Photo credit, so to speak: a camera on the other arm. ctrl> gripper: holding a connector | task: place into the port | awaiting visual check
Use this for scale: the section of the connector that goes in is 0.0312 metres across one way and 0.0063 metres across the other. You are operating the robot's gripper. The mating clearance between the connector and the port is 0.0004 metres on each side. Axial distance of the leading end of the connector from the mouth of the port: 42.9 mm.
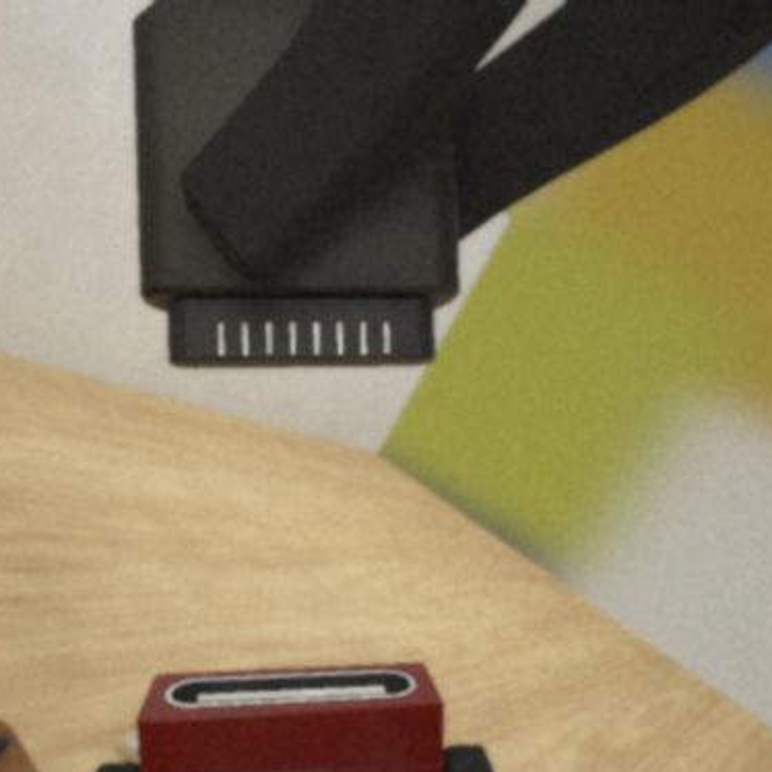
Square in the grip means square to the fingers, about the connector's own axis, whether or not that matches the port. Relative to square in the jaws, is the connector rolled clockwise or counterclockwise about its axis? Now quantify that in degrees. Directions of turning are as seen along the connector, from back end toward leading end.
Counterclockwise, 29°

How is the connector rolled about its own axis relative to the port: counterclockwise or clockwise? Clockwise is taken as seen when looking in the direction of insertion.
Counterclockwise

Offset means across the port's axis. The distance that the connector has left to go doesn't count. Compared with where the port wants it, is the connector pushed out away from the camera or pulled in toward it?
Pulled in

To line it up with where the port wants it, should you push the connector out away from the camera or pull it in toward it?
Push out

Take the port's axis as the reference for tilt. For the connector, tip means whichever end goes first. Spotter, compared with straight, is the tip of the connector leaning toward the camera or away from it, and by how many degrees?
Toward the camera, 10°

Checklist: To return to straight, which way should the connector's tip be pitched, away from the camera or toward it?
The tip should be pitched 10° away from the camera.

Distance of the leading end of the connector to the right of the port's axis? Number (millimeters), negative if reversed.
2.6

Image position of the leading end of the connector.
[303, 363]

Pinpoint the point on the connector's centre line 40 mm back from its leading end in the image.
[294, 21]

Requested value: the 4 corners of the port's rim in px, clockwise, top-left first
[176, 682], [404, 671], [413, 694], [168, 705]

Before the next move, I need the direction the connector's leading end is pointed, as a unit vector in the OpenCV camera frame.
[0.03, 1.00, 0.00]

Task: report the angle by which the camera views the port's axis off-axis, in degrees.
65°

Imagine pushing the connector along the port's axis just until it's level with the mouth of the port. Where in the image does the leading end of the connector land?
[312, 704]
